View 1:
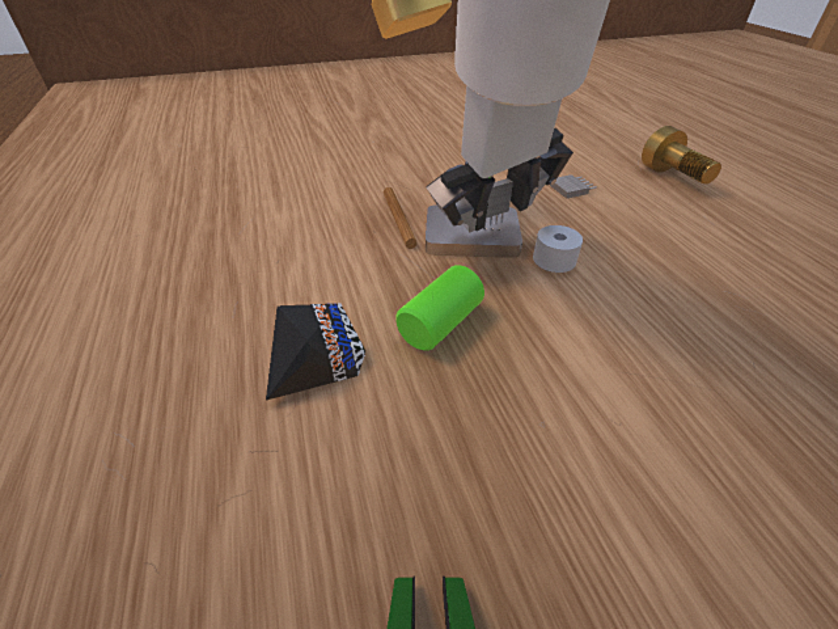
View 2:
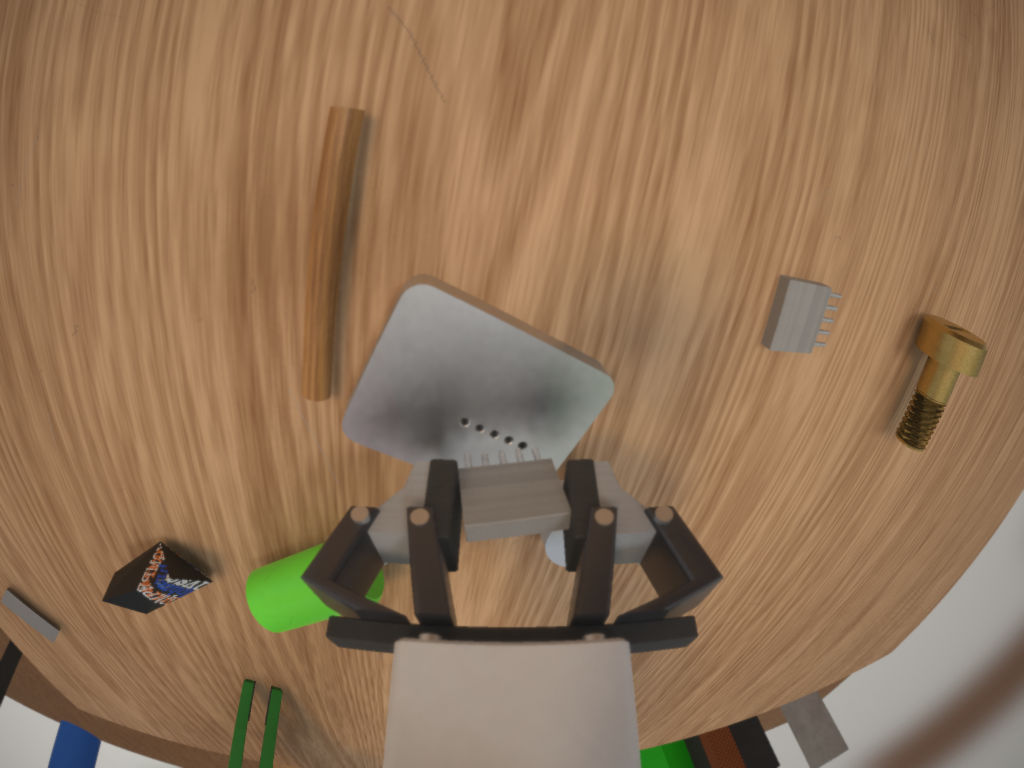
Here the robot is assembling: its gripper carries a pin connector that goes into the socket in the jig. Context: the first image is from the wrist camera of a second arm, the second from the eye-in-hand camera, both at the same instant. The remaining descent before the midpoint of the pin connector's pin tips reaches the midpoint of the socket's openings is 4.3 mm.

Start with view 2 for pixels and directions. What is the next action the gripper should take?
Turn the pin connector 32.0 degrees clockwise, as seen from its rear end. Move the pin connector 1 mm to the left and 4 mm nearer to the camera. Then slide it straight in.
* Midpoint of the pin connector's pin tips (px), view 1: x=489, y=225
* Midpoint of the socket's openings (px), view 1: x=484, y=228
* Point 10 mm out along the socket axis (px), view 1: x=486, y=216
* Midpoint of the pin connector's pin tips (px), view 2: x=501, y=452
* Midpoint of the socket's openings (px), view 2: x=494, y=434
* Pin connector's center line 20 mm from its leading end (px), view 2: x=511, y=496
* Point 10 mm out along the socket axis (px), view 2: x=498, y=454
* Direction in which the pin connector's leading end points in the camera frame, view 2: [-0.15, -0.47, 0.87]
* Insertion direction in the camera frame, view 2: [-0.15, -0.48, 0.86]
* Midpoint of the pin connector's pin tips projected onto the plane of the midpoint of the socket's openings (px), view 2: x=499, y=444
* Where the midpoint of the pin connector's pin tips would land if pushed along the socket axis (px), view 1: x=489, y=230

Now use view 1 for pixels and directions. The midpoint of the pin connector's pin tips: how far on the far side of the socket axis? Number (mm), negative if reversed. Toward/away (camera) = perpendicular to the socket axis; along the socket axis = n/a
-2

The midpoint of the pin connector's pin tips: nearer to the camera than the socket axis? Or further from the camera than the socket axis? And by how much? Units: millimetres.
2 mm nearer
